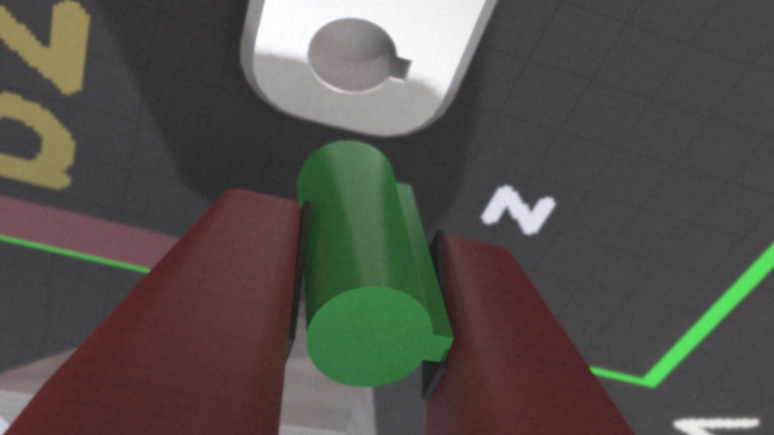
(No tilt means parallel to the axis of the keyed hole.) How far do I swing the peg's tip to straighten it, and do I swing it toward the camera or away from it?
15°, toward the camera
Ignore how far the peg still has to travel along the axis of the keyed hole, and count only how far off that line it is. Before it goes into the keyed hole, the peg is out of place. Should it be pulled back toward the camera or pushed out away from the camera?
Pulled back
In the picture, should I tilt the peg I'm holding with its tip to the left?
No
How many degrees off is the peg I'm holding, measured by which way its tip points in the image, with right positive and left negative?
-6°
